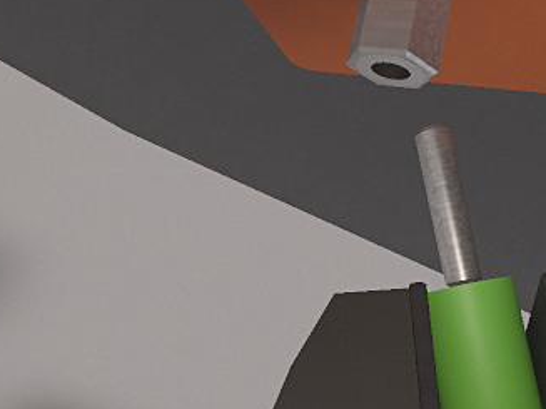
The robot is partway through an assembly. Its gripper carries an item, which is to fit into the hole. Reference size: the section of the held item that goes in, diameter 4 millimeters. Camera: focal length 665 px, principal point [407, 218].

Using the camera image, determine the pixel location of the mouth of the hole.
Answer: [390, 70]
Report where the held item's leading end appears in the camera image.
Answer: [431, 129]
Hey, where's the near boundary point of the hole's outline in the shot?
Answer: [391, 62]
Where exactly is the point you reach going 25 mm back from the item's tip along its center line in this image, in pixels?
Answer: [478, 350]
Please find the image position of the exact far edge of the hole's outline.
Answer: [390, 78]
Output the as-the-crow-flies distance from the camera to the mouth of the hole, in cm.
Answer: 7.7 cm
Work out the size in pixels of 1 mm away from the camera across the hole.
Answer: 3.6
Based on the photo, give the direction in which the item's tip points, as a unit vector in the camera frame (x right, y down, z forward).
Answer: [-0.20, -0.97, 0.15]
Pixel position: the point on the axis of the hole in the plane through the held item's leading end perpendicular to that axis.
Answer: [381, 117]
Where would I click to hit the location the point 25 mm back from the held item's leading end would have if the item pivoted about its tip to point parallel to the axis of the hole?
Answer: [390, 351]
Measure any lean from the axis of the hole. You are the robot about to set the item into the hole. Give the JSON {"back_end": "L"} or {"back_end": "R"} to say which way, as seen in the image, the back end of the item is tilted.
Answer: {"back_end": "R"}
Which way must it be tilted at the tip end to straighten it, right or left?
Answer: right
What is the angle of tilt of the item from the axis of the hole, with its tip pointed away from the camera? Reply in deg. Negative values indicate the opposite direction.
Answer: -1
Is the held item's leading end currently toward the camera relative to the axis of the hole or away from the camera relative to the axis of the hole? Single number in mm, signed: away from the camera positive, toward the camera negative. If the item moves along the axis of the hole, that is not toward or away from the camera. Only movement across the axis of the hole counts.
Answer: 0.5
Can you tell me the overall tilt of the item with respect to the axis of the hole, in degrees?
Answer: 22 degrees
